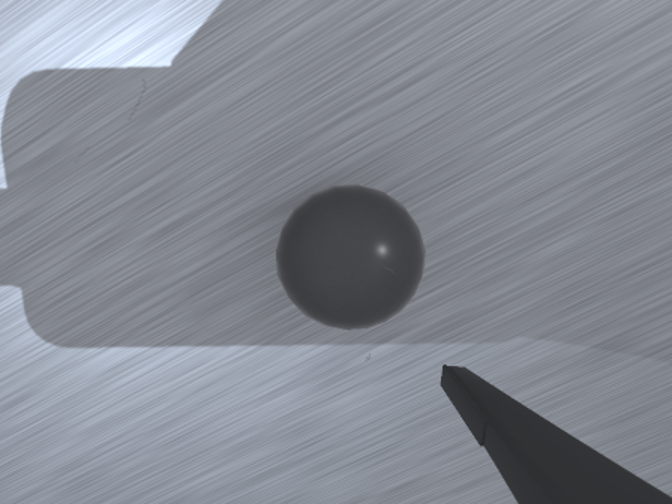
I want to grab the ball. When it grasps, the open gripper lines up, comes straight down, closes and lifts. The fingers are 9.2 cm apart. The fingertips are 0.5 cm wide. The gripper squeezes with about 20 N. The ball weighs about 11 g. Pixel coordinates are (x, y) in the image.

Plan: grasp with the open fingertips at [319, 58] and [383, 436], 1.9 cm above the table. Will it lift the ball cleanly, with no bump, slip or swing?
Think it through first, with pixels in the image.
Way in: clear.
The fingers overlap it by 1.4 cm from their tips.
Width at the pads: 3.1 cm
Once gripped, the pads press on it about 10° from head-on.
Weight: about 11 g
Center of mass: [348, 257], 0.1 cm horizontally from the middle of where it's gripped
The pads can hold that.
Answer: Yes
